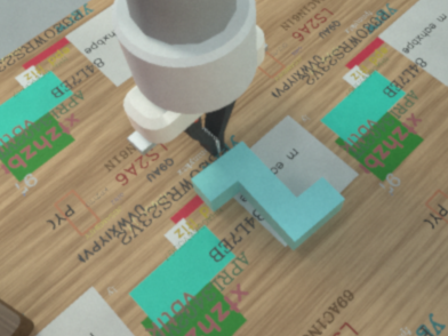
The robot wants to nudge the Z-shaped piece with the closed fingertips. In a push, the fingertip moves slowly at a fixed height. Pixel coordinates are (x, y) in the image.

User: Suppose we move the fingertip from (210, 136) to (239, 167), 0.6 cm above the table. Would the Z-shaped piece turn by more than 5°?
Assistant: No
